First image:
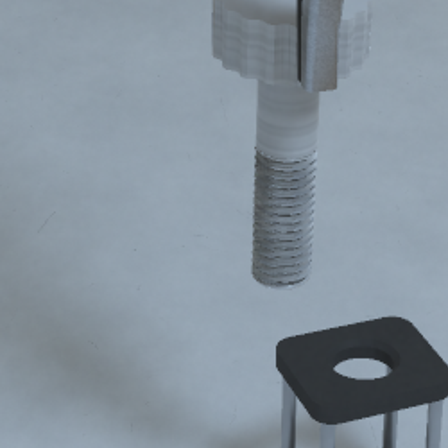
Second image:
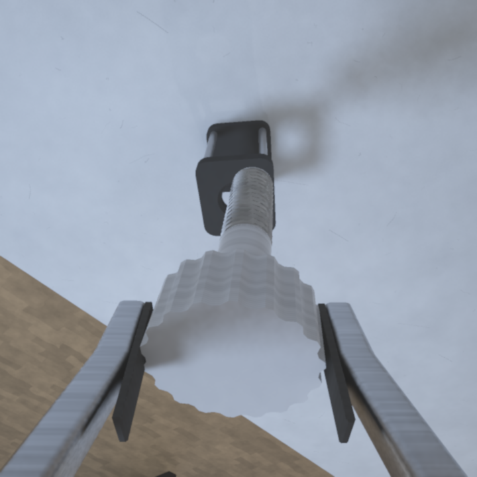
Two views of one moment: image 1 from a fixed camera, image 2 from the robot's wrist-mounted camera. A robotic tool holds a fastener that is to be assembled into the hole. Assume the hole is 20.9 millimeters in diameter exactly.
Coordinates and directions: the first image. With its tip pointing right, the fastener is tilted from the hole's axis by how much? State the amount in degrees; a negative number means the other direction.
-1
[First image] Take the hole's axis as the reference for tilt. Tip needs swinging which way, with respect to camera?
Toward the camera.
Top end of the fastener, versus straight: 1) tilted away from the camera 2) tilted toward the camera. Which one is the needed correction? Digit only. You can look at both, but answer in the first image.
1
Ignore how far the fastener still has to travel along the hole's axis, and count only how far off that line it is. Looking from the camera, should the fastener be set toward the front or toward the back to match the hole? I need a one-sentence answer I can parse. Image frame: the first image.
It should be set toward the back.
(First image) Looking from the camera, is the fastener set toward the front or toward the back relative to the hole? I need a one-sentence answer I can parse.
It is set toward the front.
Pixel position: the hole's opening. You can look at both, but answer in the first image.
(363, 358)
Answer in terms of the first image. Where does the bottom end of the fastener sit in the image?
(281, 274)
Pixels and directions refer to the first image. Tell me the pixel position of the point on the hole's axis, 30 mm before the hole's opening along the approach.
(367, 281)
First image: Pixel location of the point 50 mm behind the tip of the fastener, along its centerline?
(286, 140)
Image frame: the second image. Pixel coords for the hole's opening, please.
(238, 200)
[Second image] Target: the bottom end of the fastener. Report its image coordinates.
(252, 185)
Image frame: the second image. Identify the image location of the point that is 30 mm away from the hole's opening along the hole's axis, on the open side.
(236, 229)
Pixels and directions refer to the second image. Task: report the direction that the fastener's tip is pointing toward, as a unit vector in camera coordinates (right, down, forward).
[0.08, -0.58, 0.81]
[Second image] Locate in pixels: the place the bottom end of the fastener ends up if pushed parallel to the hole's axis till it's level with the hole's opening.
(253, 157)
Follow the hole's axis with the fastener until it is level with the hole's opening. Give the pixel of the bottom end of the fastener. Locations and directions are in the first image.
(279, 358)
